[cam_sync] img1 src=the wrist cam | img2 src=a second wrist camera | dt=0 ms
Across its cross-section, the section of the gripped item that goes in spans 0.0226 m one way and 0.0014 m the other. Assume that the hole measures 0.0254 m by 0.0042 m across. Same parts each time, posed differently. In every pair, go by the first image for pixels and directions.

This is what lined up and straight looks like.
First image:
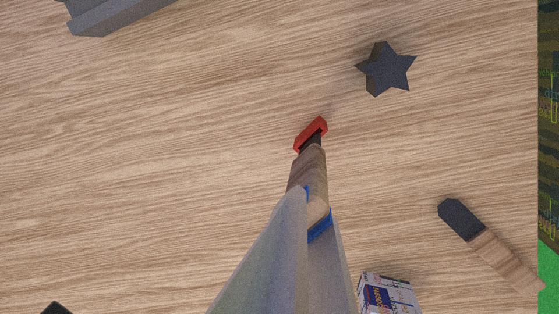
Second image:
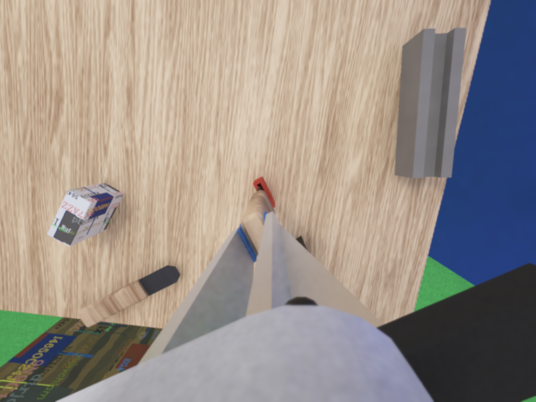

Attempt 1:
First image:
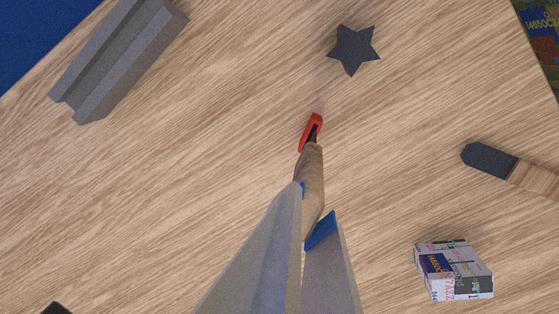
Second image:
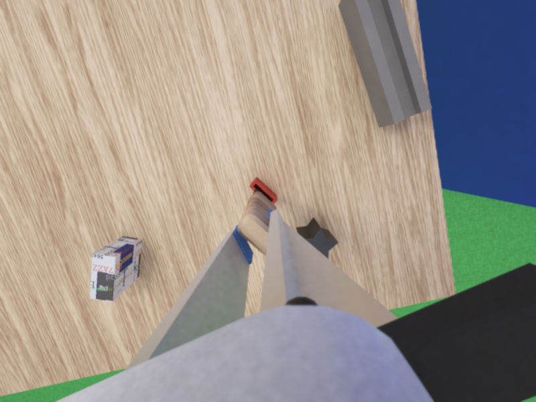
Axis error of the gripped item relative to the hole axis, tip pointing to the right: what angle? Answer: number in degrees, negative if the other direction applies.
0

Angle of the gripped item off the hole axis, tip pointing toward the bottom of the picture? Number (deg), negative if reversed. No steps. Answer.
0

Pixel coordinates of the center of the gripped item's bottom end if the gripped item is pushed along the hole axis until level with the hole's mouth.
x=310, y=136

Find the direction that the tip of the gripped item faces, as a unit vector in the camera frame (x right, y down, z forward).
[0.11, -0.31, 0.94]

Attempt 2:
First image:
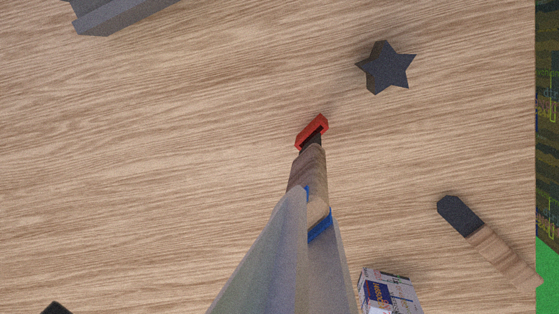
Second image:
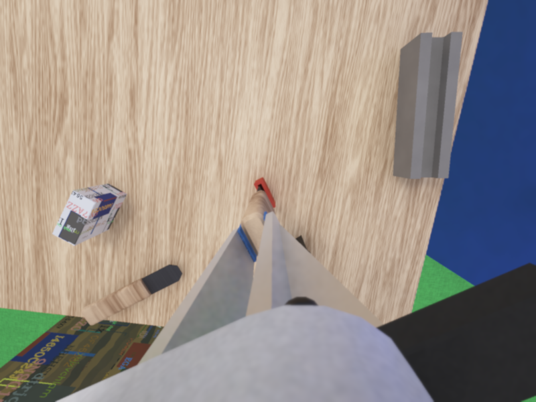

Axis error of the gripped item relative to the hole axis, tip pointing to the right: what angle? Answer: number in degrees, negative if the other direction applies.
0

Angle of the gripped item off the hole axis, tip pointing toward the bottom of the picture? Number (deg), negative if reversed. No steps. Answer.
0

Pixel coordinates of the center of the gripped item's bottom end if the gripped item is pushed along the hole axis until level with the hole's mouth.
x=310, y=137

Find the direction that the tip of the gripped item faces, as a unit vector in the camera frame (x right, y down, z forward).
[0.11, -0.31, 0.94]

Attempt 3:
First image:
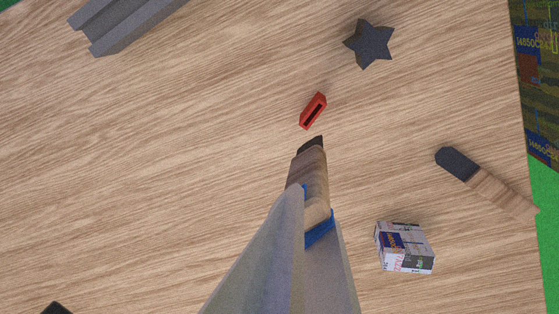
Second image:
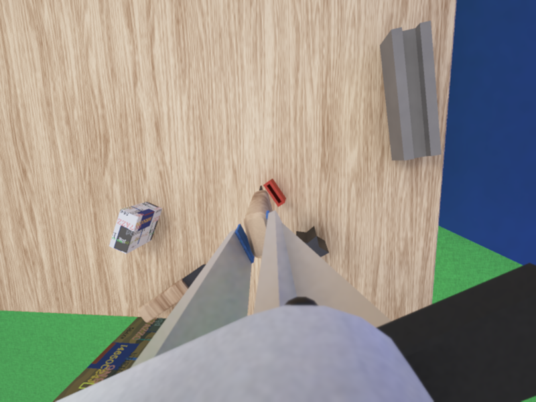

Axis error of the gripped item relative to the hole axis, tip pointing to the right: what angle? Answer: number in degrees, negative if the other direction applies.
1

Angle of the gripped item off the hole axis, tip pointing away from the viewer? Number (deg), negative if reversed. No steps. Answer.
6

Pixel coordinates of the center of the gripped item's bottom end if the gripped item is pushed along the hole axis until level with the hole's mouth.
x=310, y=122

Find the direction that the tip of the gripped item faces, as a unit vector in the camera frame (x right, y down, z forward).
[0.11, -0.31, 0.94]

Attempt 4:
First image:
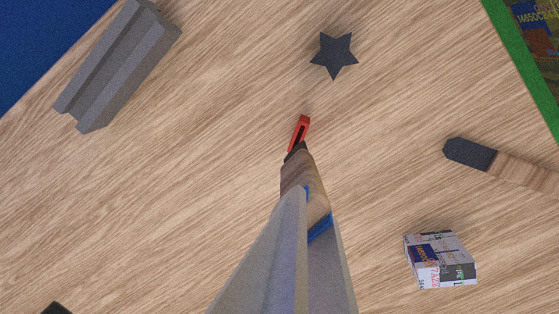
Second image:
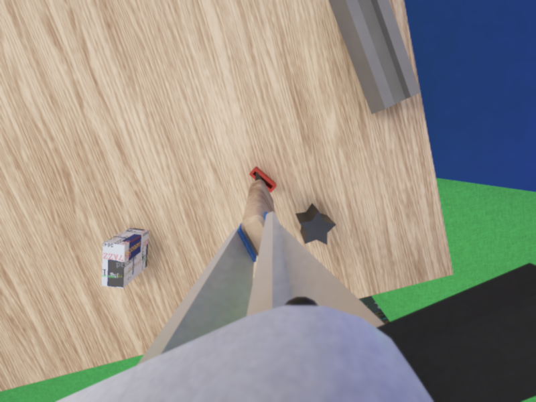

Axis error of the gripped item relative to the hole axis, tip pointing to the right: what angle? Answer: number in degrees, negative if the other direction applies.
-5

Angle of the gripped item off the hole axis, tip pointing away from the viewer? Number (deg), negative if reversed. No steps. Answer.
5

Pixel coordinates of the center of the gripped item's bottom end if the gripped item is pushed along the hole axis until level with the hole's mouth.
x=296, y=139

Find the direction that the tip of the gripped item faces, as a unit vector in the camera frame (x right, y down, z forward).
[0.00, -0.26, 0.97]

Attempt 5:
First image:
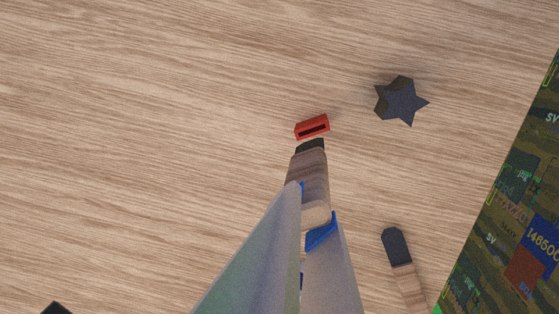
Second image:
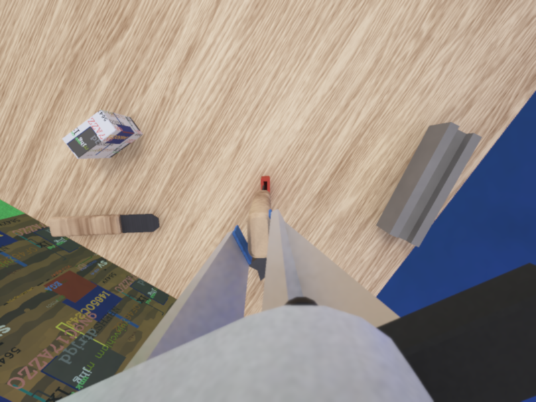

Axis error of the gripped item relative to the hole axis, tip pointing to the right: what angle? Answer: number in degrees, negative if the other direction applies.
0

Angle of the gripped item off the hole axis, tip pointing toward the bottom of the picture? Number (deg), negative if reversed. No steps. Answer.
0

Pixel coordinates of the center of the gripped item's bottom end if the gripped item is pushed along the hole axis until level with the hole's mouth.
x=310, y=132

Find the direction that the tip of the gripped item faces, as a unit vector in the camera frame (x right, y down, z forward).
[0.11, -0.31, 0.95]
